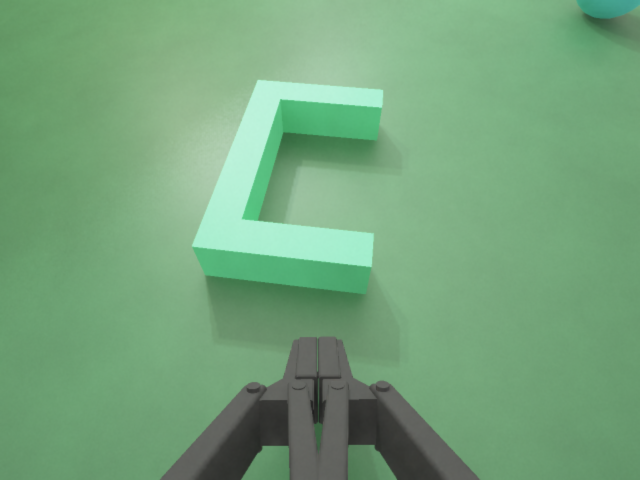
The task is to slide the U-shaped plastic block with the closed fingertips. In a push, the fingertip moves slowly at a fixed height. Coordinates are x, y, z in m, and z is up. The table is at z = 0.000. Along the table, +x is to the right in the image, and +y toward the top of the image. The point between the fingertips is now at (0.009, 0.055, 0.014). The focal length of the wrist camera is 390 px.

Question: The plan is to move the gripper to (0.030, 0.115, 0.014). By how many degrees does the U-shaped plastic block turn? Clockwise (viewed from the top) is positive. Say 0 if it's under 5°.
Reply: -11
